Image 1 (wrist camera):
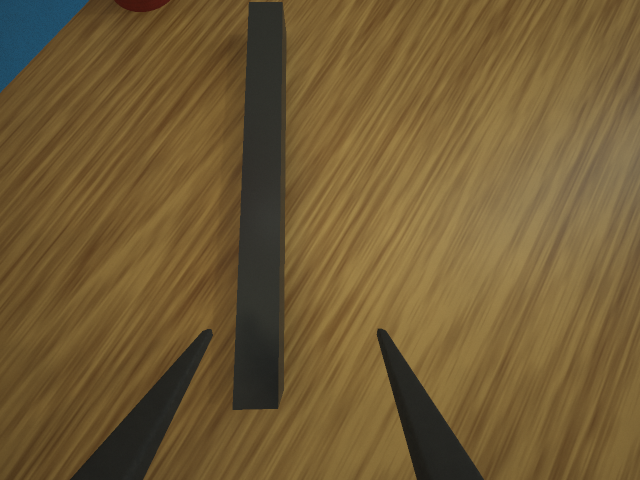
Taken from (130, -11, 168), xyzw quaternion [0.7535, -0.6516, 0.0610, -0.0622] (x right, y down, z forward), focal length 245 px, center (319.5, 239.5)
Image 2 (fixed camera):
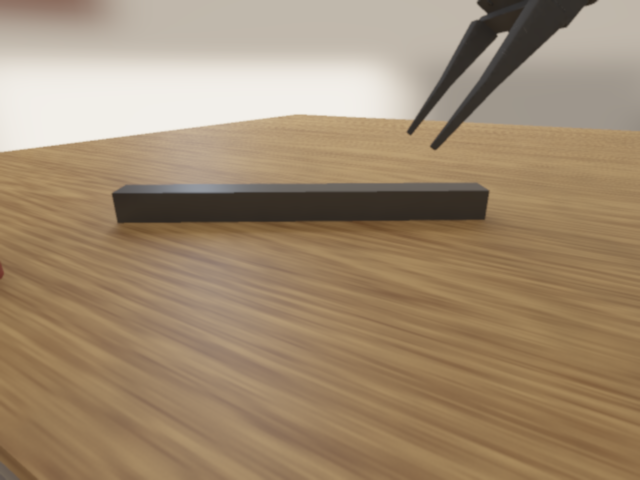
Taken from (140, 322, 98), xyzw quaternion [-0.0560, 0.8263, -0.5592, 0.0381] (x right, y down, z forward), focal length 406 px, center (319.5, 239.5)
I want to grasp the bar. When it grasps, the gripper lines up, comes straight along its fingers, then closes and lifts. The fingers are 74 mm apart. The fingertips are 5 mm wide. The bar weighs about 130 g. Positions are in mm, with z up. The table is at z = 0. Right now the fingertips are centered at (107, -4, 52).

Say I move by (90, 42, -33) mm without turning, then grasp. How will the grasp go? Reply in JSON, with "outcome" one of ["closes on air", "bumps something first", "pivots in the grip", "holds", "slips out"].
{"outcome": "holds"}

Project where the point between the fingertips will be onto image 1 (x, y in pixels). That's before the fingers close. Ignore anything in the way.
(258, 168)

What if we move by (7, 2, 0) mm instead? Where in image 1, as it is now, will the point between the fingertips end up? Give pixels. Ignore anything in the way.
(293, 315)

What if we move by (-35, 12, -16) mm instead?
(262, 395)
